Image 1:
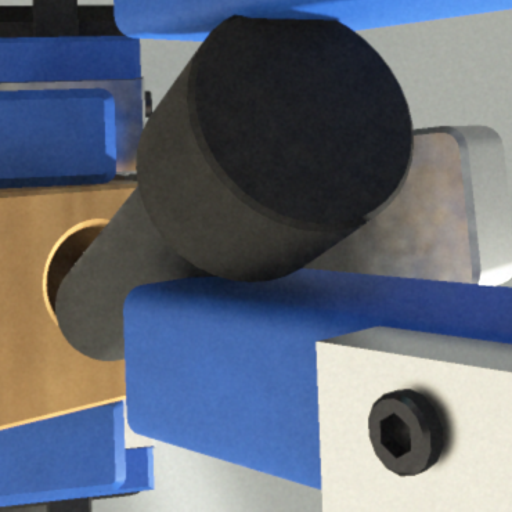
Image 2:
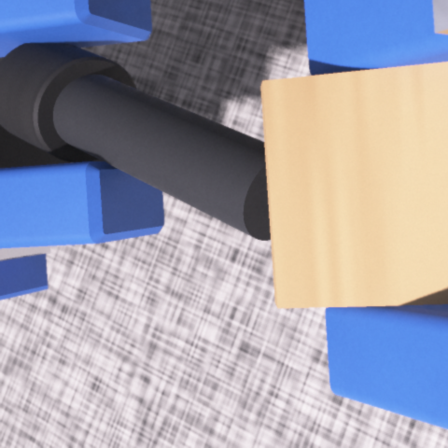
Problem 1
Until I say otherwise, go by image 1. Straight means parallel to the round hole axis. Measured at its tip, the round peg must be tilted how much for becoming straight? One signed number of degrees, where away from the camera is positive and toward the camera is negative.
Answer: -21°
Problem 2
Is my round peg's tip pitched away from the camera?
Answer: Yes.
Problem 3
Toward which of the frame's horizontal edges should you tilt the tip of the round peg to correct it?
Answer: Toward the top edge
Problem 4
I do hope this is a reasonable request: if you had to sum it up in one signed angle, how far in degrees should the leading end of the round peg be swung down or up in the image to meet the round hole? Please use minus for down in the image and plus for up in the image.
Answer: +17°
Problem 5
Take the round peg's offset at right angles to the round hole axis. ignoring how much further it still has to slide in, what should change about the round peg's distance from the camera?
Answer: make it farther
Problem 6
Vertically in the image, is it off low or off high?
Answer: Low
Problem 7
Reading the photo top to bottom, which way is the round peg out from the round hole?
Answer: Toward the bottom
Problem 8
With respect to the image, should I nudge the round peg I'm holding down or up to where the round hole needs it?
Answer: up
